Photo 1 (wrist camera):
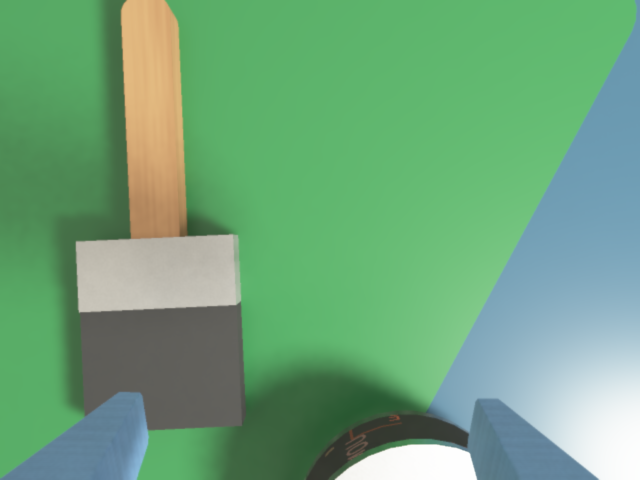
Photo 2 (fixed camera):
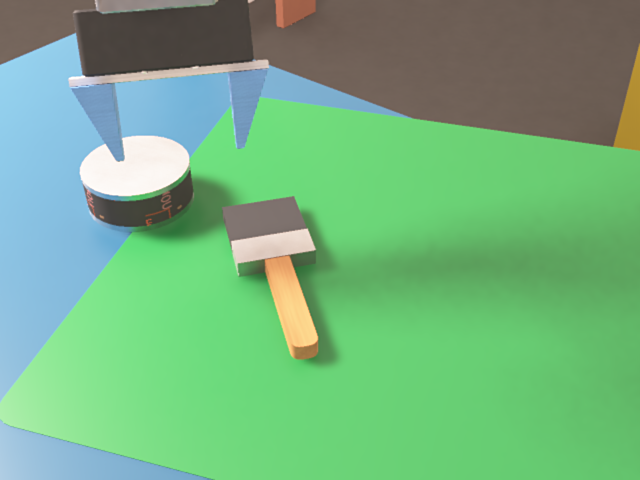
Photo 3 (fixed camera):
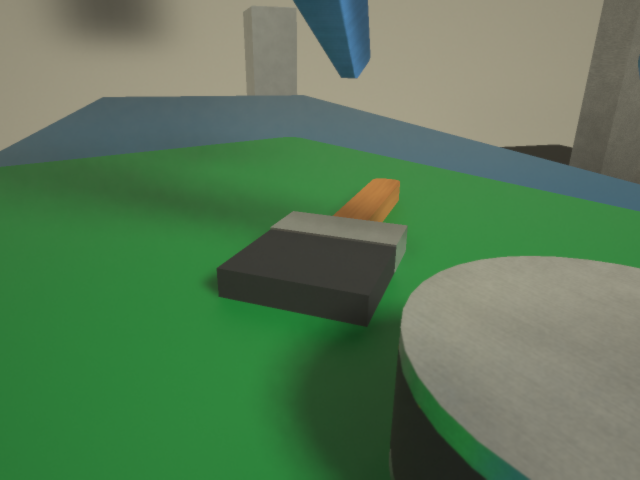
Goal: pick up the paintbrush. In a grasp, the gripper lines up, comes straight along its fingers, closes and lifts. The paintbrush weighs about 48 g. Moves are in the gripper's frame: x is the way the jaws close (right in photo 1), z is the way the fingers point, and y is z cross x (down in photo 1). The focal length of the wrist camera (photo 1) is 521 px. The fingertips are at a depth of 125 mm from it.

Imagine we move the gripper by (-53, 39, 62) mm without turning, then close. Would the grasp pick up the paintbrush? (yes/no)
yes

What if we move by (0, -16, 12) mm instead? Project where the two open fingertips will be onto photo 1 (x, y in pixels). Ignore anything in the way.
(152, 331) and (467, 337)

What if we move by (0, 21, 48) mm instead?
(194, 361) and (424, 365)

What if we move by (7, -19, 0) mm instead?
(167, 353) and (514, 359)

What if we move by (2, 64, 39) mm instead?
(204, 474) and (421, 478)
